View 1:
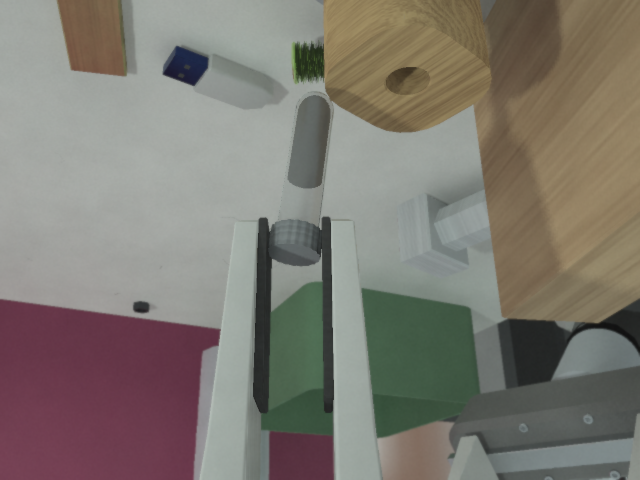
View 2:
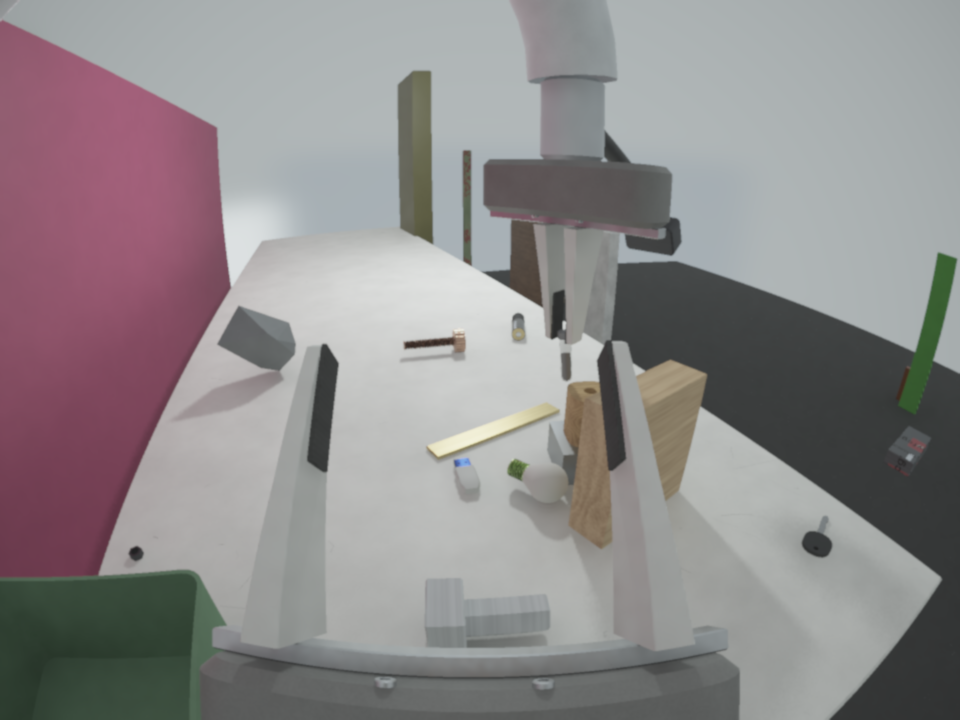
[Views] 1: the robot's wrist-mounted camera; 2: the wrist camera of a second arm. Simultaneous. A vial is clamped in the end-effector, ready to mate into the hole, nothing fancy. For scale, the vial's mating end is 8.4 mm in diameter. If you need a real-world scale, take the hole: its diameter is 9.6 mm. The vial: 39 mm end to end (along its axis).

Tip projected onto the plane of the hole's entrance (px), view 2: [566, 383]
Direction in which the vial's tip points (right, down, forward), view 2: [0.09, 0.95, 0.31]
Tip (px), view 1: [316, 95]
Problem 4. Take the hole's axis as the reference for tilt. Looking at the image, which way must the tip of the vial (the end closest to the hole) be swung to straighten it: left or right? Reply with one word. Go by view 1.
left
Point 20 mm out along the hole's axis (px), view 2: [593, 365]
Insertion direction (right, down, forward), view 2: [0.00, 0.92, 0.39]
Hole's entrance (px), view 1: [408, 82]
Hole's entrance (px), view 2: [590, 390]
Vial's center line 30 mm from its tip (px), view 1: [299, 216]
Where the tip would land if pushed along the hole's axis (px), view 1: [316, 89]
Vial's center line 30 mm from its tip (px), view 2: [565, 342]
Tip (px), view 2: [566, 381]
